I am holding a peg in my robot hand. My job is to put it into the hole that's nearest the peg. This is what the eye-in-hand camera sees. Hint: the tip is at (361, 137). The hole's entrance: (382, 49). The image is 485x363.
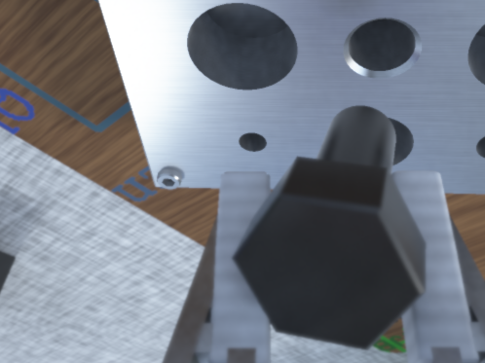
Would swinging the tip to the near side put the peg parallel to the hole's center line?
Yes

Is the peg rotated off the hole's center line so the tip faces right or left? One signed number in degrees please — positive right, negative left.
7

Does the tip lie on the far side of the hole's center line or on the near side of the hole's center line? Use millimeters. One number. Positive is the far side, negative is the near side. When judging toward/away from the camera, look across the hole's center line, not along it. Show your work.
Tip at (361, 137), hole at (382, 49)
Gap along the axis ≈ 26.5 mm
Pushed straight in, it lands at (356, 47)
Its miss has a component of 4.6 px to the near side
Scale that way ≈ 3.58 px/mm
Offset = 4.6 / 3.58 = 1.3 mm
Answer: -1.3

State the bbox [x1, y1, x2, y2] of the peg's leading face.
[328, 105, 395, 167]

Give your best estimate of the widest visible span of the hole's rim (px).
68

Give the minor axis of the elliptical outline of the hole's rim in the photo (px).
51

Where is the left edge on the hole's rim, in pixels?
(348, 52)

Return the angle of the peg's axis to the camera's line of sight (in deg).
24

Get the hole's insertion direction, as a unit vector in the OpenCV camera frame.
[0.07, -0.68, 0.73]

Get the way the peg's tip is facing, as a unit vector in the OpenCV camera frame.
[0.24, -0.33, 0.91]

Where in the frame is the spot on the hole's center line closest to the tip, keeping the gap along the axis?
(392, 139)

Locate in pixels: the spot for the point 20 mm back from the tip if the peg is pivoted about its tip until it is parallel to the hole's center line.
(367, 229)
